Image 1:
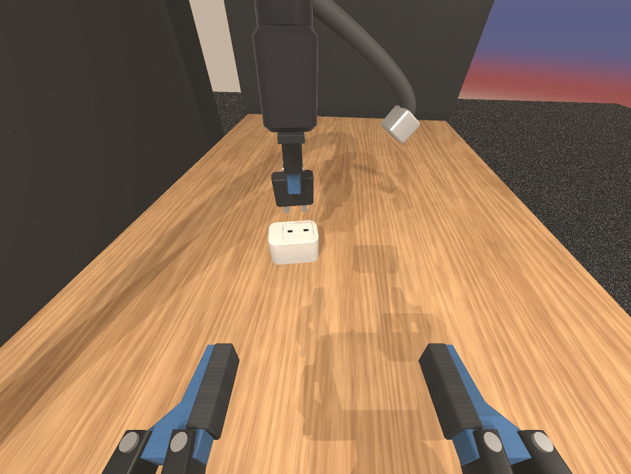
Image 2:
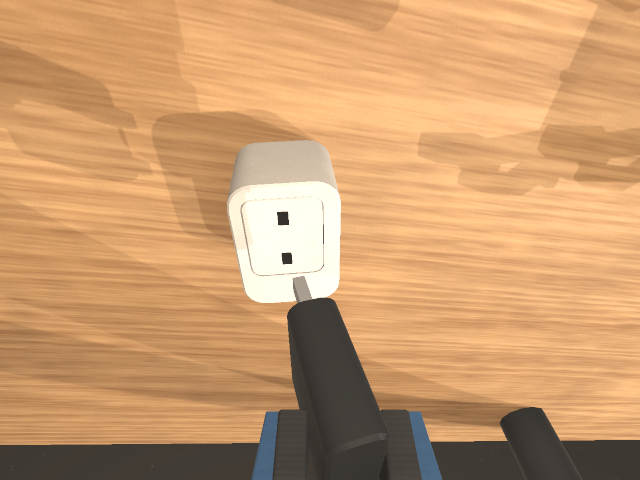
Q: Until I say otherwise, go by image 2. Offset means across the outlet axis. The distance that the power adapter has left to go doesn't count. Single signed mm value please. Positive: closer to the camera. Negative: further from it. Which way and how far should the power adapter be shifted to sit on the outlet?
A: 1.0
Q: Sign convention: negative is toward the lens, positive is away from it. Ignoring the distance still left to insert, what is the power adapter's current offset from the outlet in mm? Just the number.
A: 1.0
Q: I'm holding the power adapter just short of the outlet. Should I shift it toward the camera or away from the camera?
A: I should shift it toward the camera.
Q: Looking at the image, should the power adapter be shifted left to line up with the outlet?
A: Yes
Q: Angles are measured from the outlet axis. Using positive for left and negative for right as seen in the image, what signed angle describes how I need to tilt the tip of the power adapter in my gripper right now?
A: -11°
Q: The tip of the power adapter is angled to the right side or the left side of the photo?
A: It is angled to the left side.
